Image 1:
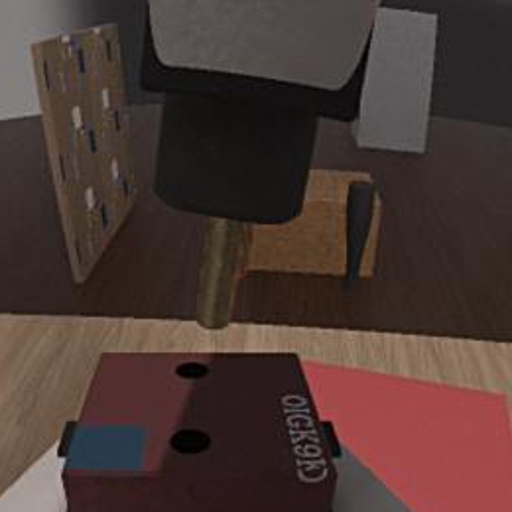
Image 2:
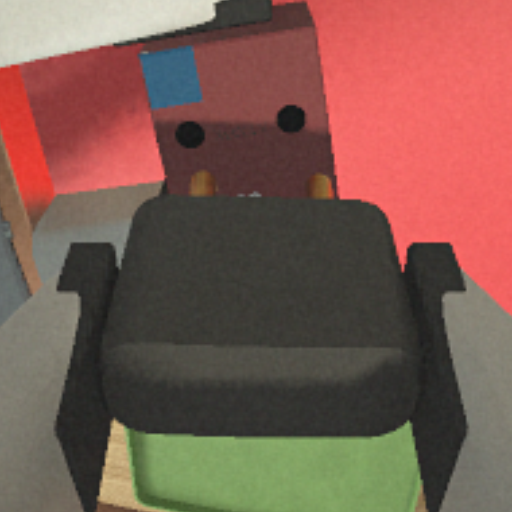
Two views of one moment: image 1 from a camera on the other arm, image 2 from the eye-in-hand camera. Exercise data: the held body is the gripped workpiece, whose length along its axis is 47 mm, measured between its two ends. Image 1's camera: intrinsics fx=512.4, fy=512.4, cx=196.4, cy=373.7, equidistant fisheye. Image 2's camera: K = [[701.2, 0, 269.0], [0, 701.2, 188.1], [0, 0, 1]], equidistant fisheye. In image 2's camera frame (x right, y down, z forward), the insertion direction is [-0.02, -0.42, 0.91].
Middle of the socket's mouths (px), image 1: (191, 402)
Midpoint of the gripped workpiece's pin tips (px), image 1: (223, 295)
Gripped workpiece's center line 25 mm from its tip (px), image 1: (251, 117)
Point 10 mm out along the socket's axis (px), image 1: (190, 342)
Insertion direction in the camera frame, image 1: [0.00, 0.86, 0.51]
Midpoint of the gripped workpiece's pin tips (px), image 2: (261, 182)
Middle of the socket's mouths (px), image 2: (240, 126)
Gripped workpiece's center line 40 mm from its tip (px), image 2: (261, 357)
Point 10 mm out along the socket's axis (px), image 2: (239, 146)
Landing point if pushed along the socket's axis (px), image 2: (260, 147)
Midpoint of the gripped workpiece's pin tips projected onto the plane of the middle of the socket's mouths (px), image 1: (221, 391)

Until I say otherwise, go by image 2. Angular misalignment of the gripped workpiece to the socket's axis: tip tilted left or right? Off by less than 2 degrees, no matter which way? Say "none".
none

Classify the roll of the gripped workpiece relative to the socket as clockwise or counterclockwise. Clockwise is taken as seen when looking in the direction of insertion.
Clockwise

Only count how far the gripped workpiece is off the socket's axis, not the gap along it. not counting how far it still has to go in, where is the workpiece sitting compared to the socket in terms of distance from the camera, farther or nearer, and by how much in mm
farther, 3.9 mm

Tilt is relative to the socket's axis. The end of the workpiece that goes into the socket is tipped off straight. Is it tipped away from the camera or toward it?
toward

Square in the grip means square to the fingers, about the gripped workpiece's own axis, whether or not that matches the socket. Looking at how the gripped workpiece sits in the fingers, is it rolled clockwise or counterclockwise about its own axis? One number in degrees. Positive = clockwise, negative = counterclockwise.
2

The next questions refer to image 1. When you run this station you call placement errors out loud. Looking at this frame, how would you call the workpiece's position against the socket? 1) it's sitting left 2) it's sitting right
2
